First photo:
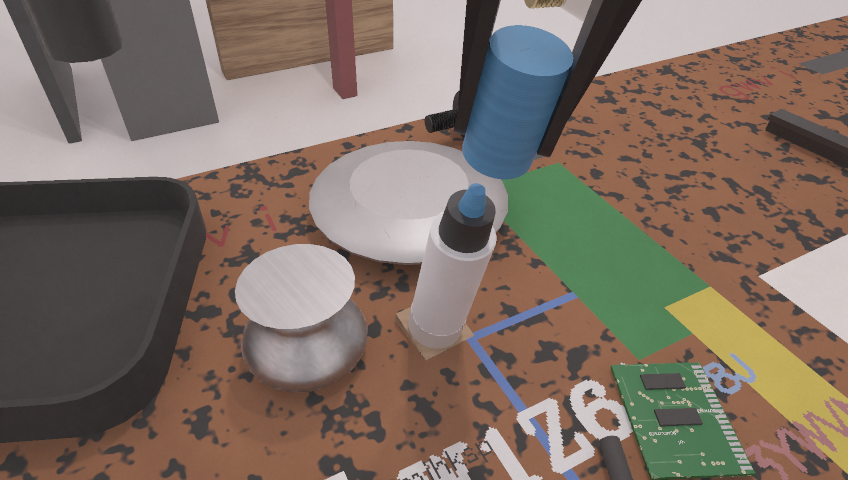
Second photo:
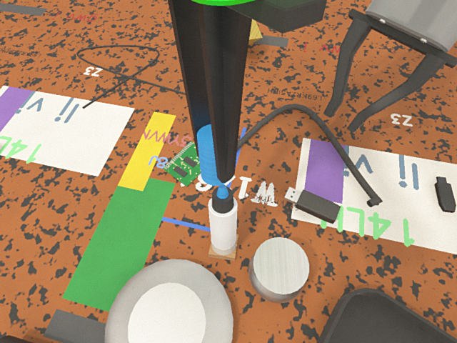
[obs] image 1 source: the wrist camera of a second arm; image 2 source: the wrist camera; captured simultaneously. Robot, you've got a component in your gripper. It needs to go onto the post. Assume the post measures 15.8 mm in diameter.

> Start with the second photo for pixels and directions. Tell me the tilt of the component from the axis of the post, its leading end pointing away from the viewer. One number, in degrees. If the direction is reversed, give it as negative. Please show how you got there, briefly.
If it were straight, the component would be seen about 42° from end-on
It's seen about 42° from end-on
Its back end leans 42 - 42 = 0°
Final answer: 0
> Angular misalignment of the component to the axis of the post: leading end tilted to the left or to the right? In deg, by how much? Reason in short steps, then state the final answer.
Leading end at (216, 174)
10 mm back along its center line: (215, 163)
If it were straight, that would be at (215, 163)
The difference has a component of 0.0 px to the right
At about 1.67 px/mm, that's 0.0 / 1.67 = 0.0 mm
Its back end leans asin(0.0 / 10) = 0° that way
Final answer: 0°
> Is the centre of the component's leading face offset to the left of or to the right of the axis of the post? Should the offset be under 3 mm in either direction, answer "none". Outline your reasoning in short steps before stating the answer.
Leading end at (216, 174), post at (222, 186)
Gap along the axis ≈ 11.8 mm
Pushed straight on, it lands at (216, 186)
Its miss has a component of 5.6 px to the left
Scale that way ≈ 1.53 px/mm
Offset = 5.6 / 1.53 = 3.7 mm
Final answer: left
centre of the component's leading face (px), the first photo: (497, 154)
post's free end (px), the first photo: (477, 189)
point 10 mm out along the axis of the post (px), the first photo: (485, 163)
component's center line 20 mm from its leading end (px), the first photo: (517, 93)
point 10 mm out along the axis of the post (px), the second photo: (222, 176)
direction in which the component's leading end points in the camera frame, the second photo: [0.00, 0.68, 0.74]
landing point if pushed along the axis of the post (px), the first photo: (487, 184)
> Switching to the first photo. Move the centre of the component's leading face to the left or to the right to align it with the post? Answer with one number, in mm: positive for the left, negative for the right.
2.2
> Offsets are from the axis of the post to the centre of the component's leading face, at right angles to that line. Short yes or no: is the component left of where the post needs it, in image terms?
No
